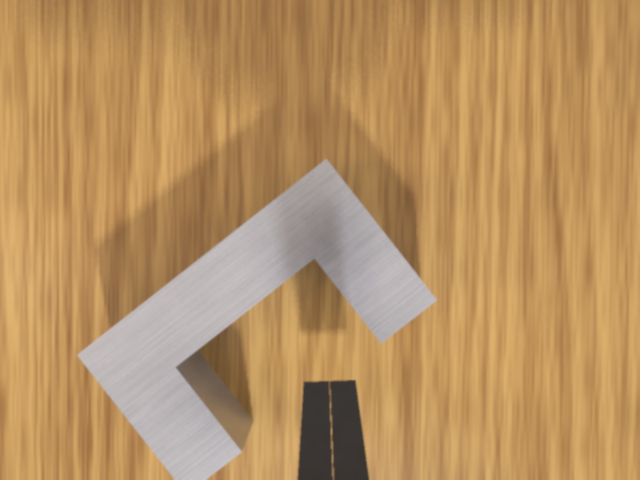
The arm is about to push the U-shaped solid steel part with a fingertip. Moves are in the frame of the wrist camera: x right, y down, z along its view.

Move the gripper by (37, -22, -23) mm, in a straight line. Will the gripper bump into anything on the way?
No

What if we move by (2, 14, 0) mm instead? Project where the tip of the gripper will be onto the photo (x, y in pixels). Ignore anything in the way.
(337, 446)
